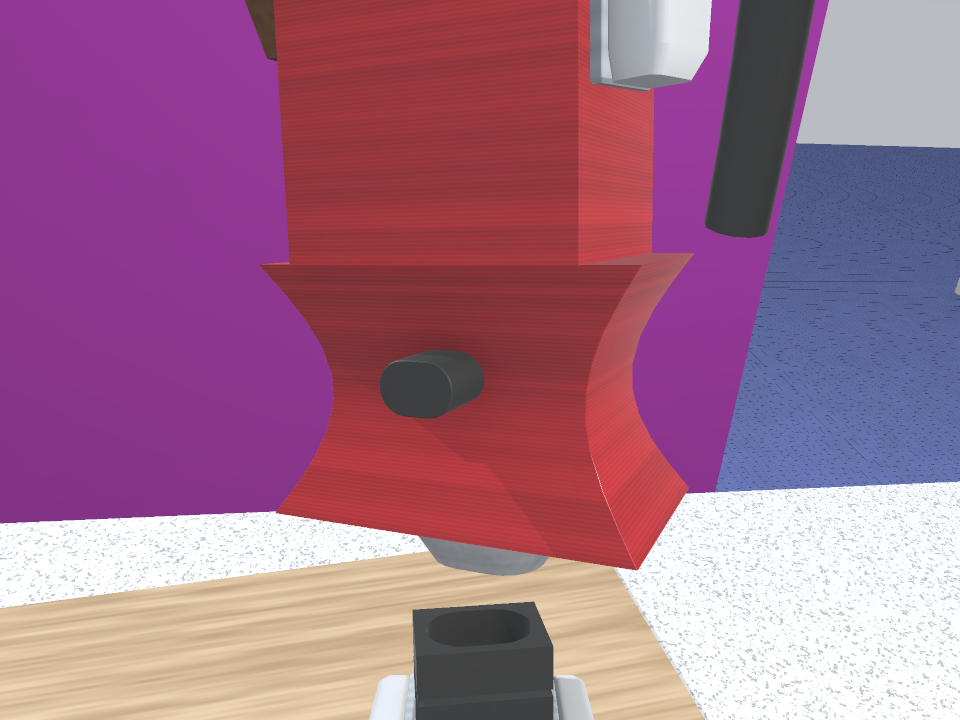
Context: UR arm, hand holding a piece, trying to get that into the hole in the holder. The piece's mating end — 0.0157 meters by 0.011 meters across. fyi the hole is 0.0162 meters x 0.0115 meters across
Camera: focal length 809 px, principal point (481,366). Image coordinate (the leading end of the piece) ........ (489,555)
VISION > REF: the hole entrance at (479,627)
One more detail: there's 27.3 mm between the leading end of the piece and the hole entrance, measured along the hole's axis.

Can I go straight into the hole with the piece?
No. Twist the piece 32° anticlockwise, as seen from its rear end. Shift the piece 1.3 mm to the left and 40.7 mm away from the viewer. Then guide it straight in.
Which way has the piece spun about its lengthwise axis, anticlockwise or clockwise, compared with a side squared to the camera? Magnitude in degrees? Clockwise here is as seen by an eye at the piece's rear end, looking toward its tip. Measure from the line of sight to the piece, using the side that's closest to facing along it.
25° clockwise
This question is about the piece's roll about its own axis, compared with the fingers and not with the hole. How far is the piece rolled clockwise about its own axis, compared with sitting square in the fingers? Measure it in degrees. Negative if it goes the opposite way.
-23
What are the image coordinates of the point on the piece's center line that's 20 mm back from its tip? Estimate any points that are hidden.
(485,351)
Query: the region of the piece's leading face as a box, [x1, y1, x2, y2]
[434, 538, 545, 575]
